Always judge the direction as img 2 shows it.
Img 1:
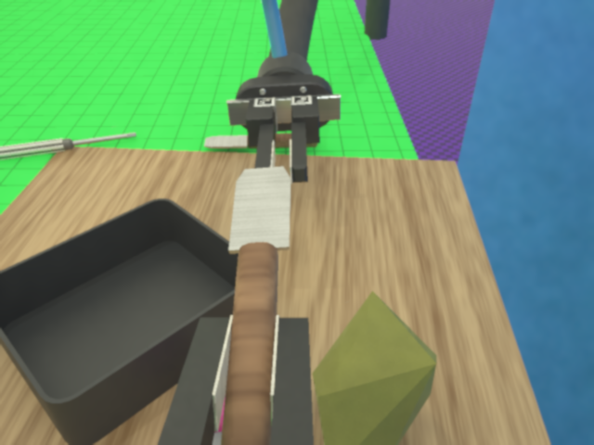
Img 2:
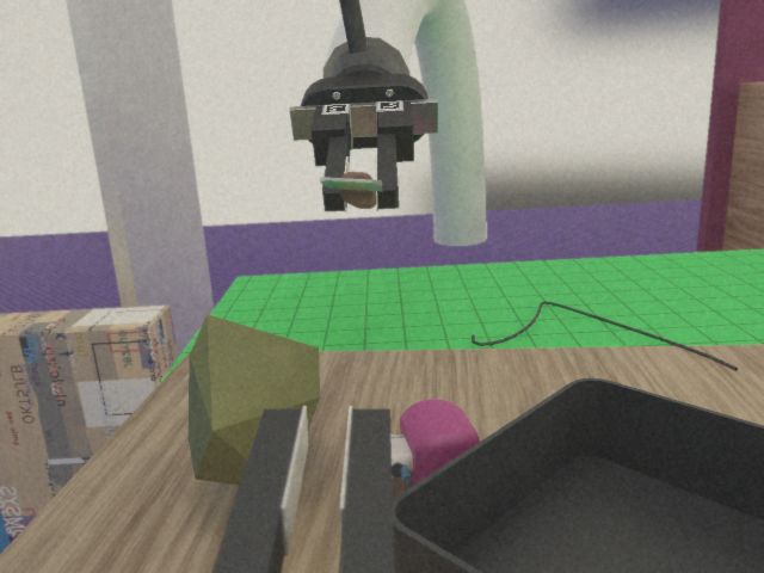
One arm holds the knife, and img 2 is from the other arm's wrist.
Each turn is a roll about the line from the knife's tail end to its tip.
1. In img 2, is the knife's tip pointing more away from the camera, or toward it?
Toward
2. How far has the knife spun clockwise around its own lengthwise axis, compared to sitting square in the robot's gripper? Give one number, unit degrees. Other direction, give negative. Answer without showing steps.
5.9
